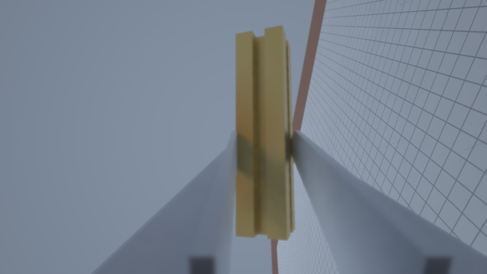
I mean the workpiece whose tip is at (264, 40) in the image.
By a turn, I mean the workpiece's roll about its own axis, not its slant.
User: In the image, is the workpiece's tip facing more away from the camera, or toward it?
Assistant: Away
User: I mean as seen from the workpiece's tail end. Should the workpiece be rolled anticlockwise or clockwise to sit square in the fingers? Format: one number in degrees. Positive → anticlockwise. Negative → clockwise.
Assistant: -19
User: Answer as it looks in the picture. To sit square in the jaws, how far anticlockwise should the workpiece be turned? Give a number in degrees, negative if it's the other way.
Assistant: -19
